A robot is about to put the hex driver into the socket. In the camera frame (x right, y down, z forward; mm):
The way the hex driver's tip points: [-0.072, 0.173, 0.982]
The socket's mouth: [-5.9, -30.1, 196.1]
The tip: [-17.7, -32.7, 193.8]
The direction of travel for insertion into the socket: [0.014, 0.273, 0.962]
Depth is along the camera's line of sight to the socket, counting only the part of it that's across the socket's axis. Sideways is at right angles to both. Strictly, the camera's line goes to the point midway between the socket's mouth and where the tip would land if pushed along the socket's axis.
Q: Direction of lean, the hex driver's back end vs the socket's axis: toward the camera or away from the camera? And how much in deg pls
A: toward, 7 degrees
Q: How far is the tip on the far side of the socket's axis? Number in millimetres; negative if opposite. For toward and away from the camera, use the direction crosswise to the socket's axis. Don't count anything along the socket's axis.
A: 3.8
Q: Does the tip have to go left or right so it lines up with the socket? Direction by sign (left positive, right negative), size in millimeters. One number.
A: -11.3
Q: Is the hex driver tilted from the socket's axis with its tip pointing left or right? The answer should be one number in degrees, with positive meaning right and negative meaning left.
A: -4
